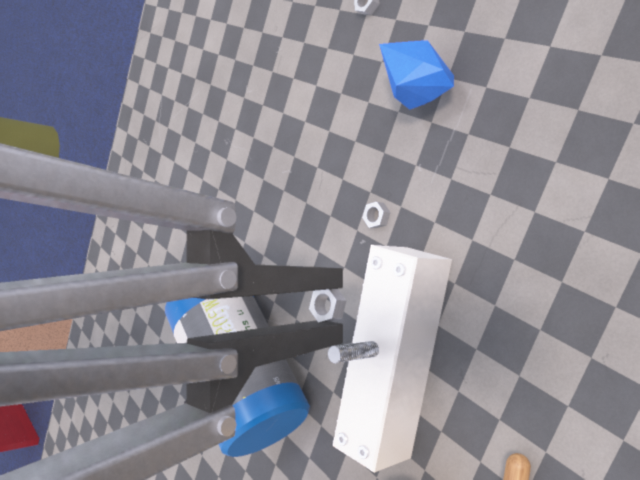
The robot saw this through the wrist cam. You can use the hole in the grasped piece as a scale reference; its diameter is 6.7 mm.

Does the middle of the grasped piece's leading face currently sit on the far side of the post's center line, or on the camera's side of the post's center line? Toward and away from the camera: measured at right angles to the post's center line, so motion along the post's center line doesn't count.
Camera's side
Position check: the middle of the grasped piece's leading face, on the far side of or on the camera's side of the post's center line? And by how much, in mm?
Camera's side, 14.1 mm
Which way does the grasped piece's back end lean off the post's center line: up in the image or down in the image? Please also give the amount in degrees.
Up, 4 degrees
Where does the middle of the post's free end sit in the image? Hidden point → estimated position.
[333, 354]
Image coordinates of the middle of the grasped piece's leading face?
[333, 305]
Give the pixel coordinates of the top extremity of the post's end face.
[333, 345]
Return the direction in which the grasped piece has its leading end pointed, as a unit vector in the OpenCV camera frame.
[0.66, 0.12, 0.74]
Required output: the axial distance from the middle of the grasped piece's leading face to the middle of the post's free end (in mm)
12.9 mm
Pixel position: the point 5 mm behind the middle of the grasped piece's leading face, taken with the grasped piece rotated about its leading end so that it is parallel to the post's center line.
[322, 305]
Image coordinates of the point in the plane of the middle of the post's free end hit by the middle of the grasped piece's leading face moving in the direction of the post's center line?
[360, 303]
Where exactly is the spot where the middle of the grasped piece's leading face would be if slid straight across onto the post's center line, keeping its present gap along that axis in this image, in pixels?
[306, 358]
